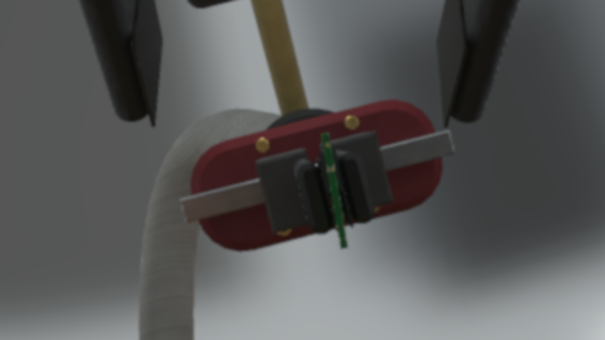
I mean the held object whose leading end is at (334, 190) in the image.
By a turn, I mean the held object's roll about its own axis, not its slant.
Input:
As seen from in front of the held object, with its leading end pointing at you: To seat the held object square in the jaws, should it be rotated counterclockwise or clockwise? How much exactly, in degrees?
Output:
counterclockwise, 5°
